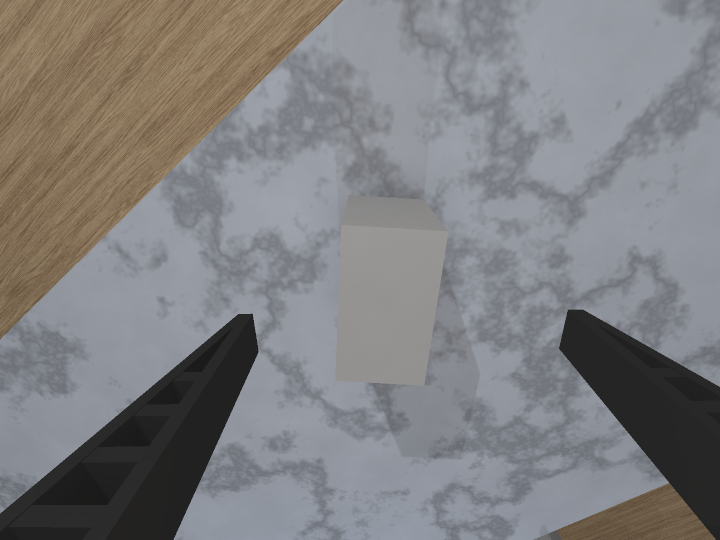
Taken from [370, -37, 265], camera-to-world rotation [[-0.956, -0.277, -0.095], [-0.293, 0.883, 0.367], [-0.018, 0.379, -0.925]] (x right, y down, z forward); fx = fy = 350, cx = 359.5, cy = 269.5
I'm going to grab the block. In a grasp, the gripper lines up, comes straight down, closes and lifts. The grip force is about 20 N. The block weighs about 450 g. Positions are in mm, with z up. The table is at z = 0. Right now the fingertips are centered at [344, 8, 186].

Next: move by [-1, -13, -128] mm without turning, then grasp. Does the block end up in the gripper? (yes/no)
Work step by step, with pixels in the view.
Open fingertips: [324, 197] and [461, 194]
Their height above the table: 58 mm
Way in: clear.
Between the pads: nothing. They close 3 mm to the side of it.
Answer: no

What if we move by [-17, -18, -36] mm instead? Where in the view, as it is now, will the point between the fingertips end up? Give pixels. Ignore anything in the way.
[461, 246]

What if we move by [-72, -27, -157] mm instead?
[497, 199]
